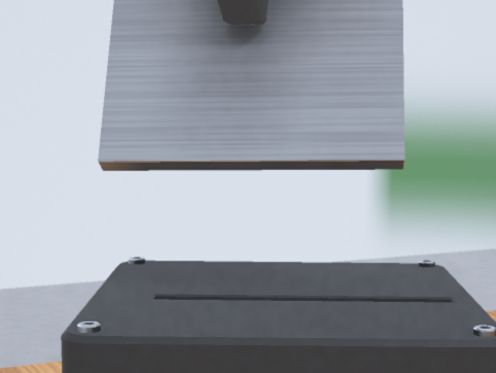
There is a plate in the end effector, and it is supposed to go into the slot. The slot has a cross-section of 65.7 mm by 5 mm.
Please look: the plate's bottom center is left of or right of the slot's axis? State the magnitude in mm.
left, 11.9 mm
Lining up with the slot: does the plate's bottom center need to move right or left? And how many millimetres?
right, 11.9 mm
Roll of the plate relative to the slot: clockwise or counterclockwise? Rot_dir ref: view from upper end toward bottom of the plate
clockwise
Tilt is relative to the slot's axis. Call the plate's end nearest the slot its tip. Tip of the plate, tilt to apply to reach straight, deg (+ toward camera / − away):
-32°
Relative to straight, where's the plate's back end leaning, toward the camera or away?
It's leaning away from the camera.
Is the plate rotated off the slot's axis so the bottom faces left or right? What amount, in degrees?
left, 1°
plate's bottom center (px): [250, 165]
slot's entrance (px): [303, 298]
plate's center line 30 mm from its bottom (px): [255, 45]
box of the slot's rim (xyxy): [152, 294, 455, 302]
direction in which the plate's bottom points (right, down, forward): [-0.03, 0.94, -0.34]
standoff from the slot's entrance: 28.8 mm
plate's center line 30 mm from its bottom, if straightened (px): [251, 19]
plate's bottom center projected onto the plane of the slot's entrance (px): [249, 298]
